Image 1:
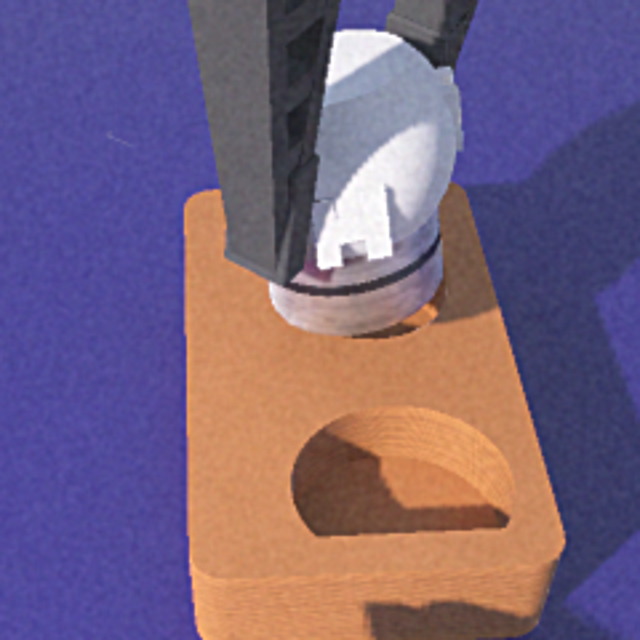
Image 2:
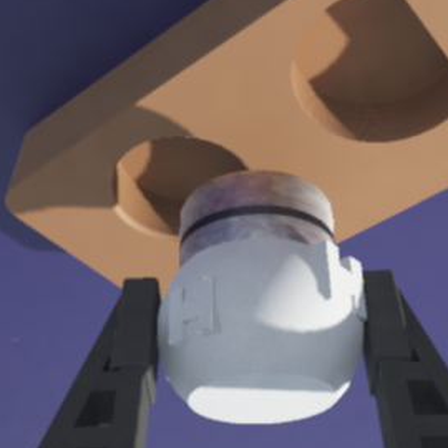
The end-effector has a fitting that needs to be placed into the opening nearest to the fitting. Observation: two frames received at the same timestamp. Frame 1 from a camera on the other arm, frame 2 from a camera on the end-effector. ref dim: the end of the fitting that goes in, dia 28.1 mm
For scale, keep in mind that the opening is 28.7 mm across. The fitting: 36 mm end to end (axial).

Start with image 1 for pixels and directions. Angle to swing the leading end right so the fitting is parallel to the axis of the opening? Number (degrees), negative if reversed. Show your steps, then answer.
Leading end at (356, 286)
30 mm back along its center line: (331, 109)
If it were straight, that would be at (368, 115)
The difference has a component of 38.4 px left
At about 6.99 px/mm, that's 38.4 / 6.99 = 5.5 mm
Its back end leans asin(5.5 / 30) = 11° that way, so its leading end points right
=> -11
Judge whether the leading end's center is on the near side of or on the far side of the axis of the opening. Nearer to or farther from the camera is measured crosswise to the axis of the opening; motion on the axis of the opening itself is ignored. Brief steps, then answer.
Image 1: leading end at (356, 286), opening at (366, 283)
Image 2: leading end at (256, 211), opening at (182, 192)
Let g be the gap along the axis, d the offset away from image 1's camera, and s the offset to the right in image 1
s ≈ -1.7 mm
In image 1 it looks -0.6 mm out along the axis: 0.79 g + 0.61 d = -0.6
In image 2 it looks 14.0 mm across the axis (right is positive): -0.81 d - 0.59 s = 14.0
Solving: g = 11.6 mm, d = -16.0 mm
=> near side
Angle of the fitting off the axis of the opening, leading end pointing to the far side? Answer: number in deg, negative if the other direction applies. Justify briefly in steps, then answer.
If it were straight, the fitting would be seen about 52° from end-on
It's seen about 57° from end-on
Its back end leans 57 - 52 = 5° to the far side, so its leading end points to the near side
=> -5
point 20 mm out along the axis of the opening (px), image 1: (374, 185)
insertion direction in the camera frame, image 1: [0.04, 0.62, 0.79]
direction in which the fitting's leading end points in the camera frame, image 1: [0.21, 0.68, 0.70]
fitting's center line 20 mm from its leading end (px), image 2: (259, 308)
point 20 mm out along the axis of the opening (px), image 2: (175, 268)
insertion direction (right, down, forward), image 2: [-0.02, -0.69, 0.72]
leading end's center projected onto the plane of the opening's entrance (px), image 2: (255, 169)
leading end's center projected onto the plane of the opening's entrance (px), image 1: (352, 342)
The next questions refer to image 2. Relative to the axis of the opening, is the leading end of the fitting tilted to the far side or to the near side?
near side
